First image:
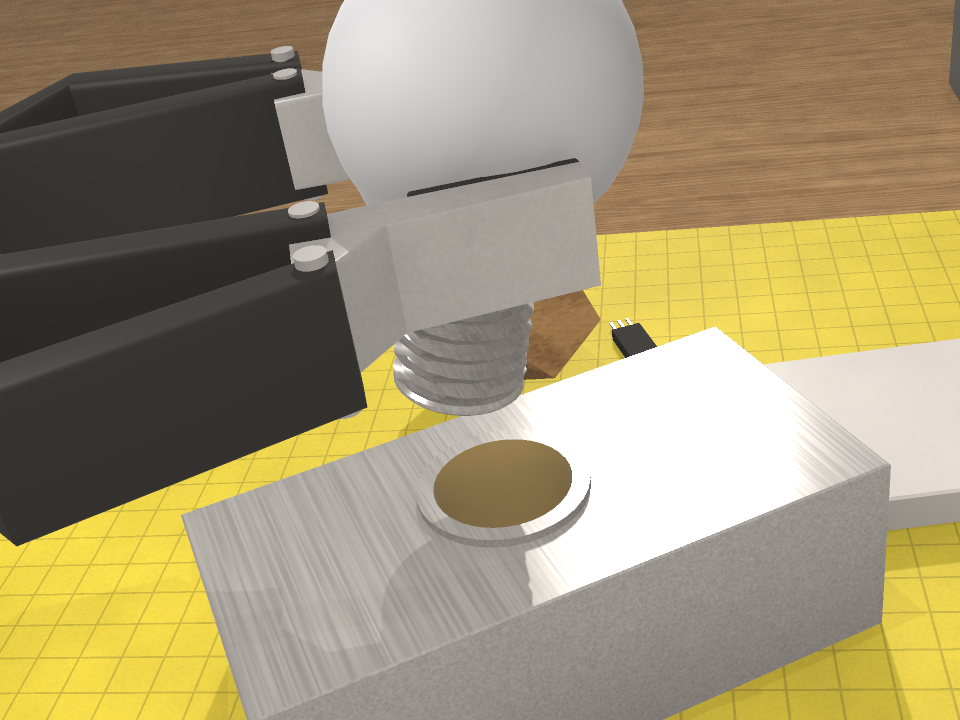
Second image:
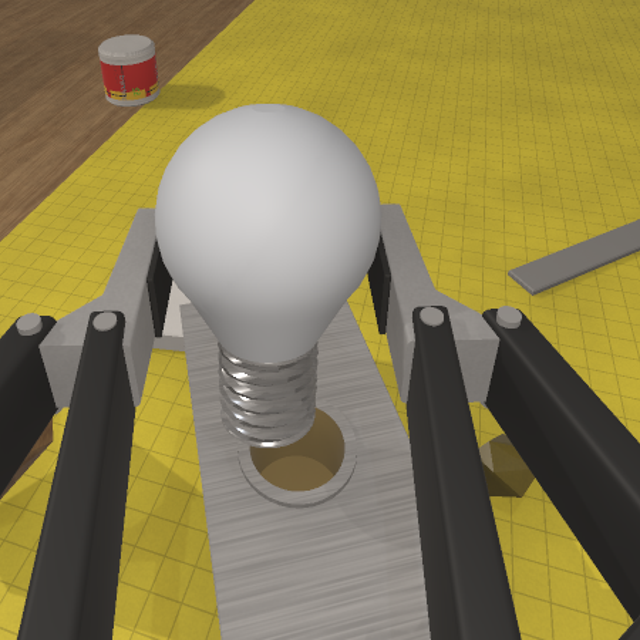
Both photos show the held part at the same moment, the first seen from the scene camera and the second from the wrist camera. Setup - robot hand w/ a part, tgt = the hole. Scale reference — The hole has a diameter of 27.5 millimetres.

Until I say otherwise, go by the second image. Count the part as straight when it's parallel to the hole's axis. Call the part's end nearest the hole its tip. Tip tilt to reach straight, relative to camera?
12° away from the camera.
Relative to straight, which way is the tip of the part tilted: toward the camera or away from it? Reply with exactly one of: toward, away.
toward
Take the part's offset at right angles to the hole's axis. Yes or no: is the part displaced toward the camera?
Yes
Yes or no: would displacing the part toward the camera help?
No
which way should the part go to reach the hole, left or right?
right
